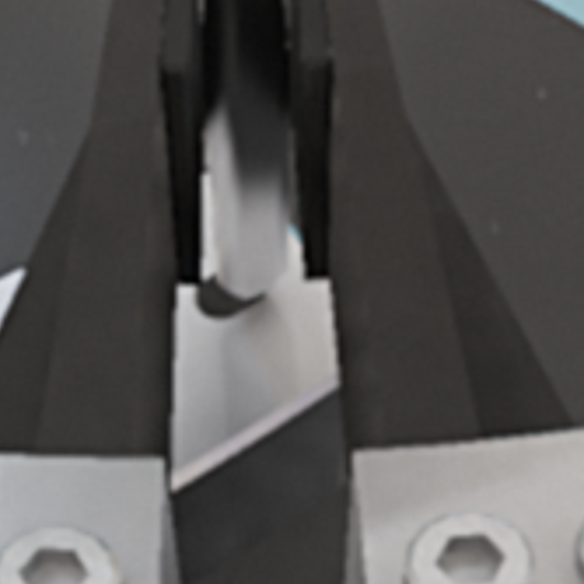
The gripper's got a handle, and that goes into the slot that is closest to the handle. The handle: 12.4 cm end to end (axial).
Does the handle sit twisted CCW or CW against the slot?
It sits twisted 12° CW.
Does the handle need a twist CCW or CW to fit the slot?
It needs a 12° twist CCW.
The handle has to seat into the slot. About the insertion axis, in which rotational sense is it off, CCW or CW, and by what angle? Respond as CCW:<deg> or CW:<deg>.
CW:12
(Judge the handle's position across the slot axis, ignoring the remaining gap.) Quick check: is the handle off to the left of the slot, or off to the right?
It's off to the right.
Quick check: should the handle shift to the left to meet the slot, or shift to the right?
It should shift to the left.
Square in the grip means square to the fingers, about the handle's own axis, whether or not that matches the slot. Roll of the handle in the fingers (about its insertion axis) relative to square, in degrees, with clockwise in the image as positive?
-22°
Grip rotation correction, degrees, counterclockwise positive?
-22°
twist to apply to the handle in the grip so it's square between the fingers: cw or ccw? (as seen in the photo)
cw
